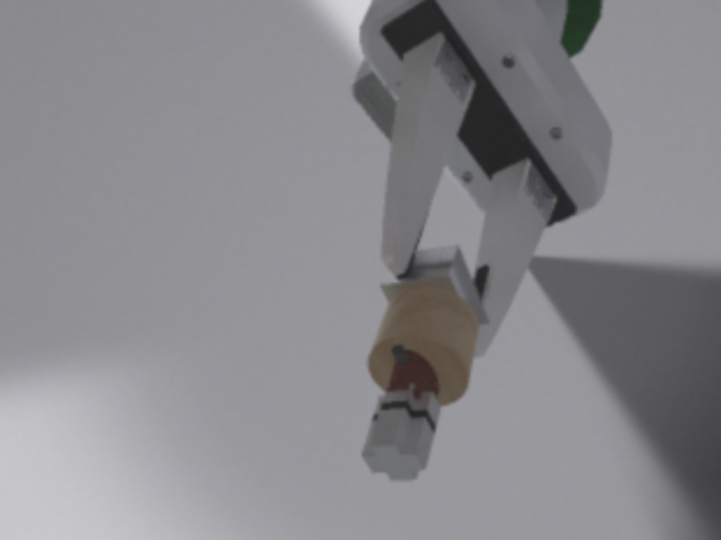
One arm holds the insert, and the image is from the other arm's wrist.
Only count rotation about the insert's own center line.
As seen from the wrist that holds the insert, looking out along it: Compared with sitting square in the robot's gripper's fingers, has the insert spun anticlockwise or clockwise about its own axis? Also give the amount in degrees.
anticlockwise, 18°
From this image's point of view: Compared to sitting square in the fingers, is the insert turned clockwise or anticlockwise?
clockwise
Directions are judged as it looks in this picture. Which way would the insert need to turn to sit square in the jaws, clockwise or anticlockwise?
anticlockwise
